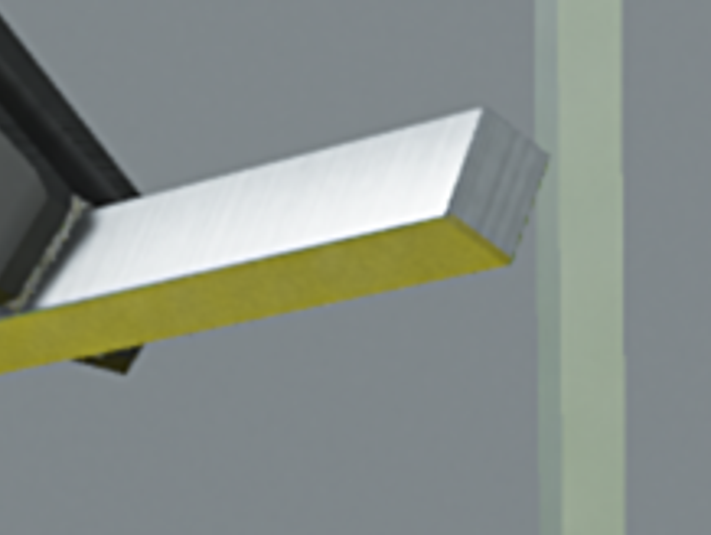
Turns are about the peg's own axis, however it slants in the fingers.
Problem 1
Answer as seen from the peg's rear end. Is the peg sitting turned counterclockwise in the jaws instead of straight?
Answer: Yes
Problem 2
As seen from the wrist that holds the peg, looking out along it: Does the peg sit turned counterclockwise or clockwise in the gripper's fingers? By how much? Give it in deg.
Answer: 4° counterclockwise
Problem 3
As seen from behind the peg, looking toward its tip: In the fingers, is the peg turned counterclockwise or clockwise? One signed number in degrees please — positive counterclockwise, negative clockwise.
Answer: 4
